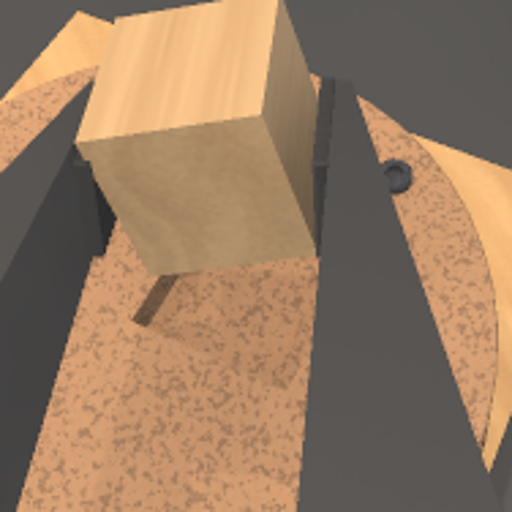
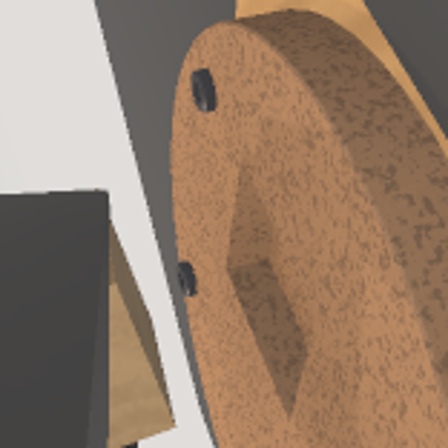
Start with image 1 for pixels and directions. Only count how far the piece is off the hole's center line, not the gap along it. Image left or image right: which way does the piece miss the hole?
Image right
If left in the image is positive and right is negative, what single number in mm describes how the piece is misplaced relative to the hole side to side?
-1.2 mm
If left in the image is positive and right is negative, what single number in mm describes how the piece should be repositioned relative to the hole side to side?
+1.2 mm
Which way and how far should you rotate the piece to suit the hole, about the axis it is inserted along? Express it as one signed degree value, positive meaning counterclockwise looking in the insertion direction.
-24.2°
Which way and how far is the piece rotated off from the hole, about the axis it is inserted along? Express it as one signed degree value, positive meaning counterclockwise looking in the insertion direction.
+24.2°
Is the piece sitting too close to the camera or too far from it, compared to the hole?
Too far
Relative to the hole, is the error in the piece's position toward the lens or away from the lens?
Away from the lens
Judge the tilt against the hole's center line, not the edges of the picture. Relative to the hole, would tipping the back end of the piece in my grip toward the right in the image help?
Yes
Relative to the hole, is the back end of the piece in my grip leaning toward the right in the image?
No
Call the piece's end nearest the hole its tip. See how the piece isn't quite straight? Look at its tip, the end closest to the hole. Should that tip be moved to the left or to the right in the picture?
Left
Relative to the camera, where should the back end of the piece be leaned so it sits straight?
Toward the camera
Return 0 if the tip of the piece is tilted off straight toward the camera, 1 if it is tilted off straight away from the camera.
0
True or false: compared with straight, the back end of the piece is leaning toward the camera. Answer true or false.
false
